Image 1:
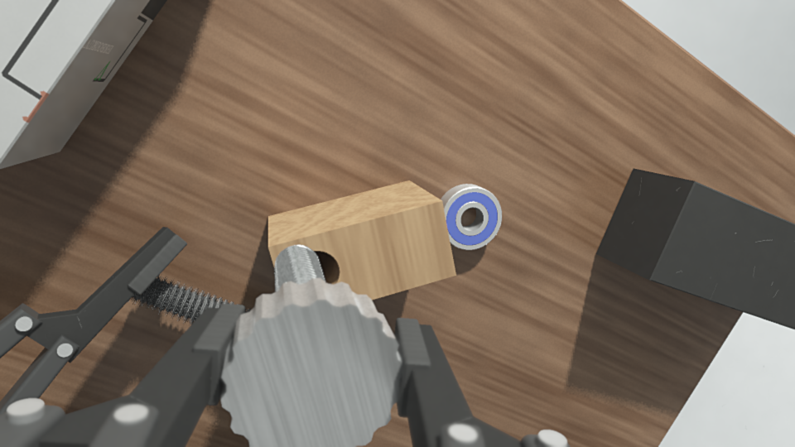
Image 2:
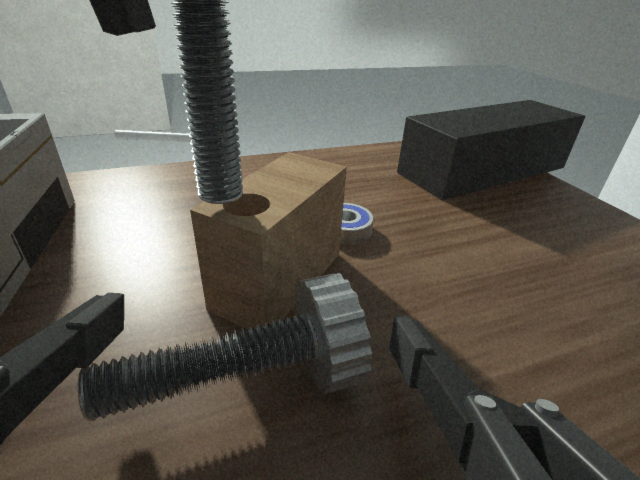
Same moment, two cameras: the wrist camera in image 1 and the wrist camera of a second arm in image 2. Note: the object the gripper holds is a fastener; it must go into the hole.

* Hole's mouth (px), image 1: [316, 273]
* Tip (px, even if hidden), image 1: [296, 265]
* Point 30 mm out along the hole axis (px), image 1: [324, 303]
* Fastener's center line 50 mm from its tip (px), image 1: [306, 323]
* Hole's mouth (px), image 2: [246, 204]
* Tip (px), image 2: [221, 194]
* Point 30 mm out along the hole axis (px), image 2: [241, 123]
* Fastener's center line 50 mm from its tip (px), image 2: [203, 38]
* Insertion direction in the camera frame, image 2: [-0.04, 0.83, 0.56]
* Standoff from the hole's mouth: 4.9 mm
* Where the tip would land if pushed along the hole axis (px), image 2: [222, 206]
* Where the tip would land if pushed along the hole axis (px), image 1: [296, 261]
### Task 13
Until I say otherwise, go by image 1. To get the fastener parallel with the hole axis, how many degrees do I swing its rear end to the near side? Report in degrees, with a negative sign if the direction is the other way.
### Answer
0
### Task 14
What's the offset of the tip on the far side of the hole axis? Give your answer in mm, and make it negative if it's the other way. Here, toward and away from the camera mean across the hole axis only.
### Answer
-6.2
